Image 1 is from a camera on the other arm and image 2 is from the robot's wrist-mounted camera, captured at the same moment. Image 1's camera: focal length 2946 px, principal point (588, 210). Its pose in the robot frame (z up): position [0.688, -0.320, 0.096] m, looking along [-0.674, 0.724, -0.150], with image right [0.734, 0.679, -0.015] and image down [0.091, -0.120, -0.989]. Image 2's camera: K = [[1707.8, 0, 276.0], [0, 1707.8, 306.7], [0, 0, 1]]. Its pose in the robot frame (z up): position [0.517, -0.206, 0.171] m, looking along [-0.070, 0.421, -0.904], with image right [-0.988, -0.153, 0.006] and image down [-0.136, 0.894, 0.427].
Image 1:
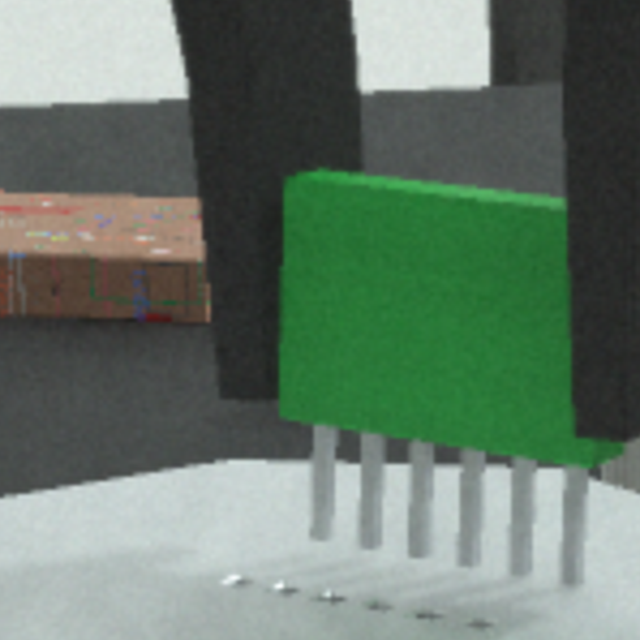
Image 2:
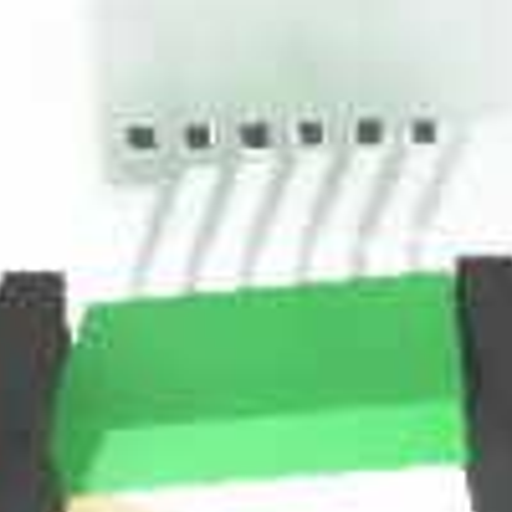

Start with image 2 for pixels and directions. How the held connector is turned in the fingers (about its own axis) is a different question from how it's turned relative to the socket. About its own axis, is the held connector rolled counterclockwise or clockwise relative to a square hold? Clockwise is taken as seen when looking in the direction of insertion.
counterclockwise

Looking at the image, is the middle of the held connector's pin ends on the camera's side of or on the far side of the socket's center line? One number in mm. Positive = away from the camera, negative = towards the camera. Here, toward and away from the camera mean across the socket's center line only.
11.7

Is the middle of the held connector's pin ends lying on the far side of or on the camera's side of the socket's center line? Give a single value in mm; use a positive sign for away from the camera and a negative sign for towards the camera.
11.7

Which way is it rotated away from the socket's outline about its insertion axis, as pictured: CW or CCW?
CCW

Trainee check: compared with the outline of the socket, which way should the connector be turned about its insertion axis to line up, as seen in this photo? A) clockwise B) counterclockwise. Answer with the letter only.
A

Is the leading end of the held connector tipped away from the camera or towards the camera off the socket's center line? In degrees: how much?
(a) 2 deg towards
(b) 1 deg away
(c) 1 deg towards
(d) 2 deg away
a

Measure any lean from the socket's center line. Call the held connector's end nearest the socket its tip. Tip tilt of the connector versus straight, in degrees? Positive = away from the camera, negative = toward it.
-2°
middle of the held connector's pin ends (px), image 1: (443, 560)
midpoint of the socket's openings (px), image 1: (356, 600)
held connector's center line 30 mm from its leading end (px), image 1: (456, 225)
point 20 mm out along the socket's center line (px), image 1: (349, 371)
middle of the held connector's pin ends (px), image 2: (276, 260)
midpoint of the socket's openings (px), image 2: (282, 136)
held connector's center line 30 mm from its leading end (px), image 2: (259, 428)
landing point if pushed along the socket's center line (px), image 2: (276, 256)
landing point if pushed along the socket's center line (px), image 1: (444, 570)
